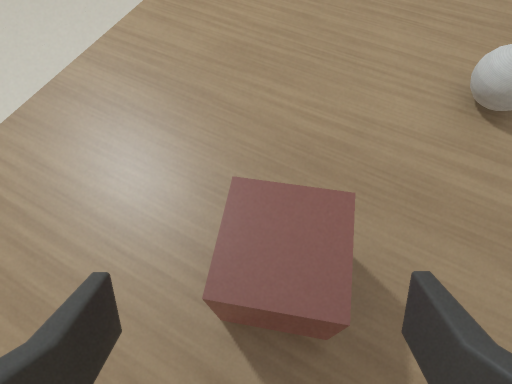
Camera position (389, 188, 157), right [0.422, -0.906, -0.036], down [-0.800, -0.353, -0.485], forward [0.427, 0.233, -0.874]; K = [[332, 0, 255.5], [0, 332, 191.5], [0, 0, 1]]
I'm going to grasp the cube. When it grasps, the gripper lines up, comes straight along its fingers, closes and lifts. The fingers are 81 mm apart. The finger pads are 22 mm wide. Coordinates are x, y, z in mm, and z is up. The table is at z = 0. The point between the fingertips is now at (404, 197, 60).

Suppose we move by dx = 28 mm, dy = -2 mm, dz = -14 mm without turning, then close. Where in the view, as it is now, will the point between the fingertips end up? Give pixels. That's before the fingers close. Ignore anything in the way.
(297, 239)

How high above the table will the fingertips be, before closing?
46 mm

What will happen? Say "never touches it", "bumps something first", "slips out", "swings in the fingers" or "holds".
holds

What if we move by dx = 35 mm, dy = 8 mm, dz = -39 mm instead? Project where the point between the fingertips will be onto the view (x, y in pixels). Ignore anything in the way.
(278, 236)

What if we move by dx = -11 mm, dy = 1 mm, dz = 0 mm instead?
(240, 340)

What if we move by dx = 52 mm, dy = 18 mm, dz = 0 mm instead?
(273, 145)

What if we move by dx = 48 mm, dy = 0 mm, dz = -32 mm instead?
(308, 211)
